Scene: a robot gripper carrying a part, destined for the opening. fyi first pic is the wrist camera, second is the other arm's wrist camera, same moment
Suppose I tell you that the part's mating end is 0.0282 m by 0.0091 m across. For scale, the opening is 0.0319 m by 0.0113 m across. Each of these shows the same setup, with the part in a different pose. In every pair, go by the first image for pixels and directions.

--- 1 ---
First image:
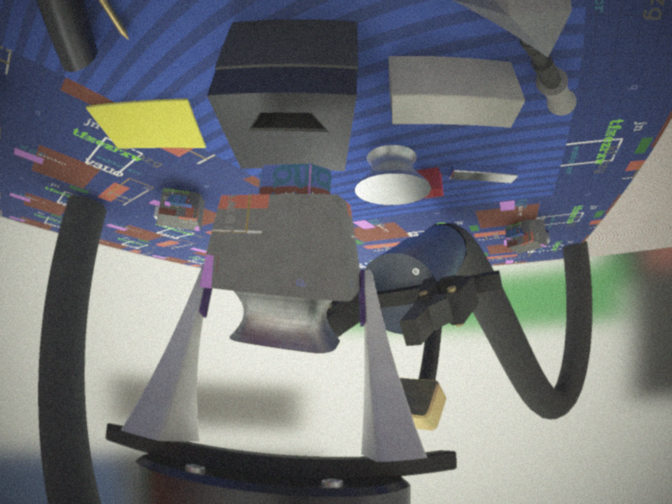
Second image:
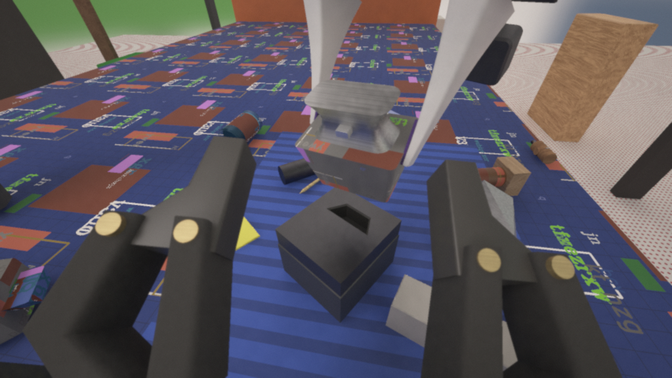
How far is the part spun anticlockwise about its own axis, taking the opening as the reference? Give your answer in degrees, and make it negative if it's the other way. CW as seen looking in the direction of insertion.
13

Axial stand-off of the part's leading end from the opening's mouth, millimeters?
24 mm

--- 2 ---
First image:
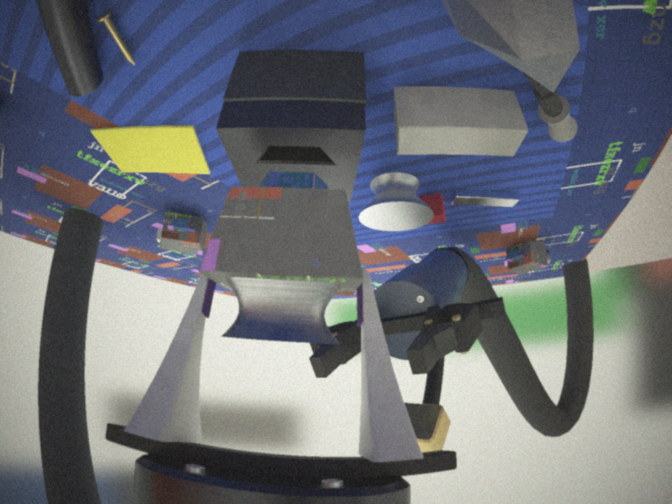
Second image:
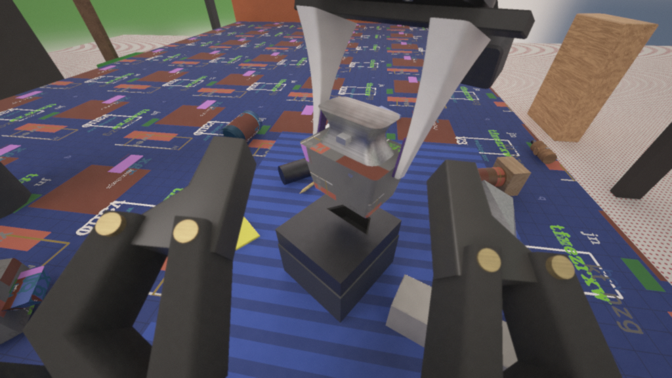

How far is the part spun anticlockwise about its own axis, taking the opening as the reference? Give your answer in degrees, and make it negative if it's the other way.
0

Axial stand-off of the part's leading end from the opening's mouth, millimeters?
10 mm

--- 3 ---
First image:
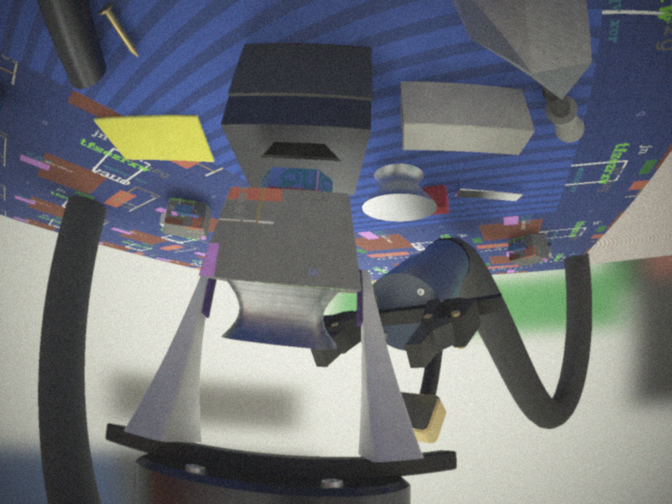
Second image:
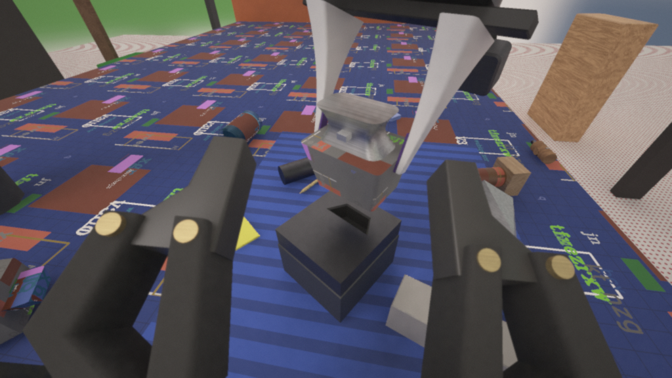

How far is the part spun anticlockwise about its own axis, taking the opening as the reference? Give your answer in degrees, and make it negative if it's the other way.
2

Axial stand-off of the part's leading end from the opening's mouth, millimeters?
12 mm

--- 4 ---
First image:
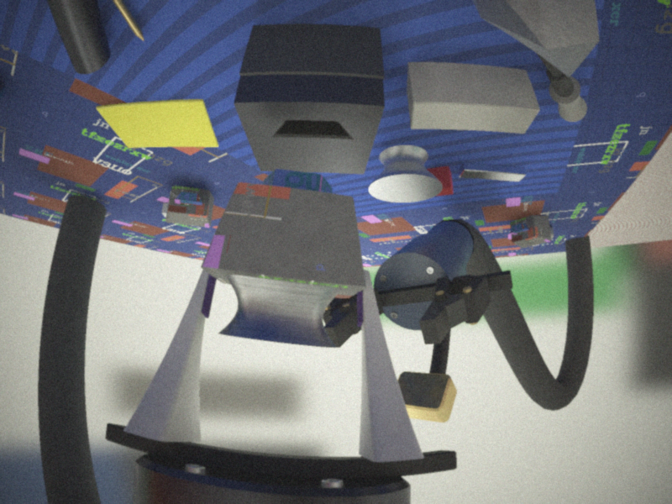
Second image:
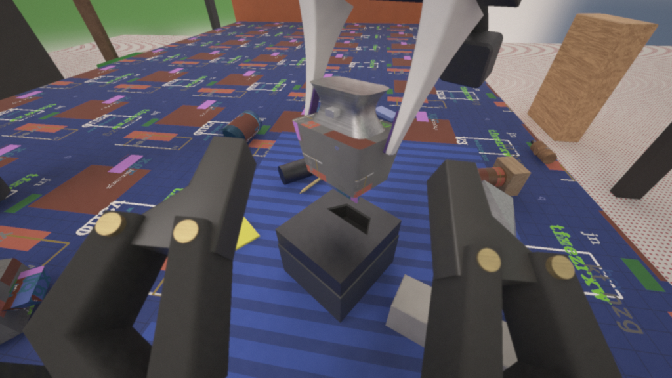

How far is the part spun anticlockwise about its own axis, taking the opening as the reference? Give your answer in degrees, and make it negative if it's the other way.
-5

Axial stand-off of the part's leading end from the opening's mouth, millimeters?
21 mm

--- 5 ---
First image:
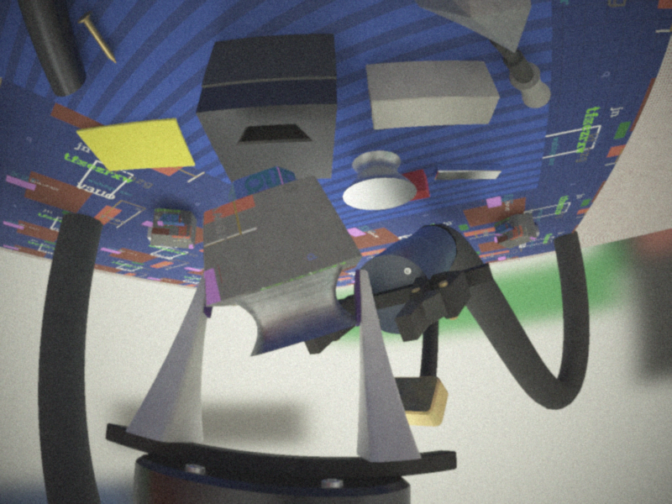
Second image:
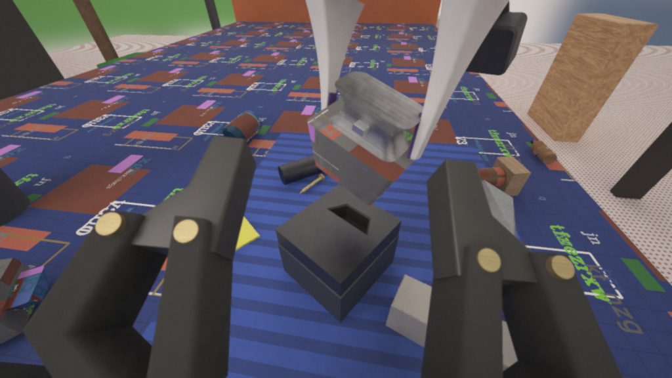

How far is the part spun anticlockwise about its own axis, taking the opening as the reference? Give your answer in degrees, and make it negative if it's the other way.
3

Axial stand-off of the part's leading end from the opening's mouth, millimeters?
23 mm

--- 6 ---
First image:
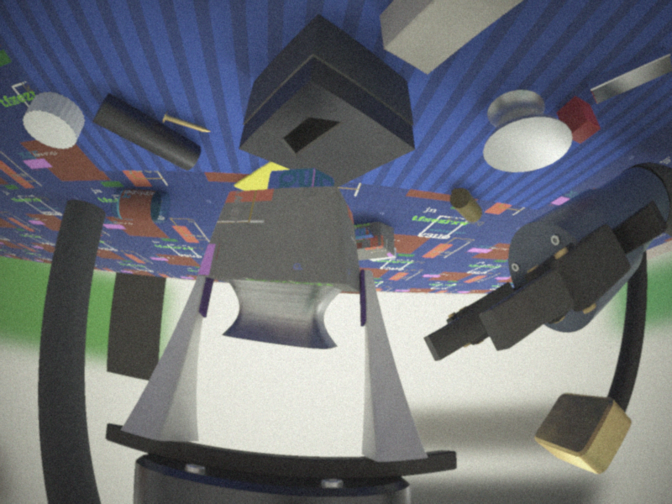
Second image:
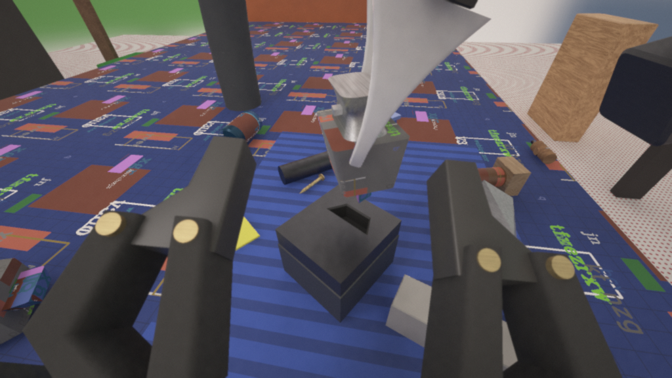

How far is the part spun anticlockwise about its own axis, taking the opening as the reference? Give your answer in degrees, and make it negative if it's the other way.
-36

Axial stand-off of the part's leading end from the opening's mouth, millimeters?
22 mm
